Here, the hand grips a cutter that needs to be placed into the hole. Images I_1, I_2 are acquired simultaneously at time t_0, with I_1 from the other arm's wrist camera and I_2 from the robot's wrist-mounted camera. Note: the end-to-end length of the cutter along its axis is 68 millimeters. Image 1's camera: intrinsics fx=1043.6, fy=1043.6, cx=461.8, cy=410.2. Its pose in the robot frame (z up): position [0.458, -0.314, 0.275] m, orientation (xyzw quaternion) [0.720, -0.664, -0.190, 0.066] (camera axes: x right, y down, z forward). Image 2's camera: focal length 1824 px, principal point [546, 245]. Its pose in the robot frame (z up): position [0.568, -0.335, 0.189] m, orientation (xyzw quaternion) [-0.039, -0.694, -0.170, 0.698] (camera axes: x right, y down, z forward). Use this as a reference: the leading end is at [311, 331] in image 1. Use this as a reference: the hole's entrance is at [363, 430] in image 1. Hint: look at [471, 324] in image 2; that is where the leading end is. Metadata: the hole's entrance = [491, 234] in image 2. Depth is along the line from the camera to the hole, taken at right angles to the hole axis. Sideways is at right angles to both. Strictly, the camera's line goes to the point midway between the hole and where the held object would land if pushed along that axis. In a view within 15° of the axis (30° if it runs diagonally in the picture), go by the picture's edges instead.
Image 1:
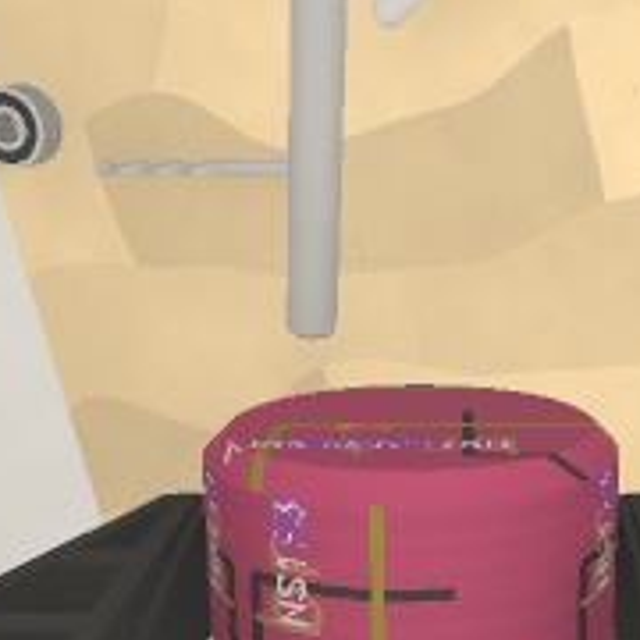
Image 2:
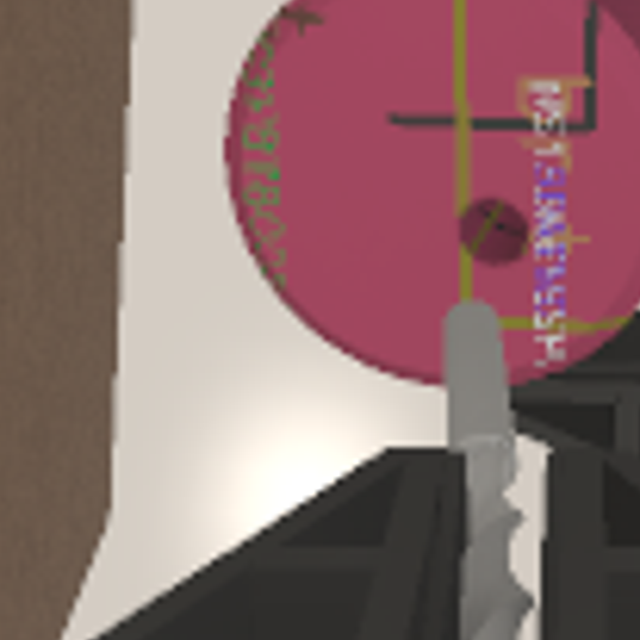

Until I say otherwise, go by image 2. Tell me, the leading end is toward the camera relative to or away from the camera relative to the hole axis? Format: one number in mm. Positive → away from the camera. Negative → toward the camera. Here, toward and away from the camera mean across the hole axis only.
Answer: 3.8

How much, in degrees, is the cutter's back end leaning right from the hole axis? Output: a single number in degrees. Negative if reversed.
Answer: 9

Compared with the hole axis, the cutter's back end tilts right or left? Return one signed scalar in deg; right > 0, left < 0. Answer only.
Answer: 9

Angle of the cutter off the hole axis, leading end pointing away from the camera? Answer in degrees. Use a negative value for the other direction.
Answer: 11

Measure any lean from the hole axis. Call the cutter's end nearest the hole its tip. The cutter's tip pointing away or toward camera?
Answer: away

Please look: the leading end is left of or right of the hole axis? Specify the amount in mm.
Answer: 2.3 mm right

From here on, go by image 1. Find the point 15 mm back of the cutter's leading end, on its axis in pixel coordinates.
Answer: [315, 164]

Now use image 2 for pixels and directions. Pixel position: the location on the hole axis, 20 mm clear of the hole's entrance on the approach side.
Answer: [438, 323]

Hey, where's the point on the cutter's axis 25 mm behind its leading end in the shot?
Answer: [480, 436]

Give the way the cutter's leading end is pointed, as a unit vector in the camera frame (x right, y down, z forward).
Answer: [-0.06, -0.26, 0.96]

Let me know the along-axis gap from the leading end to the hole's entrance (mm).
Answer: 9.2

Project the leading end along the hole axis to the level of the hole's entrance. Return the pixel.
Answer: [494, 284]

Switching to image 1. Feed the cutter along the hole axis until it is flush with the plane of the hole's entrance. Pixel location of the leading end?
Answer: [314, 431]
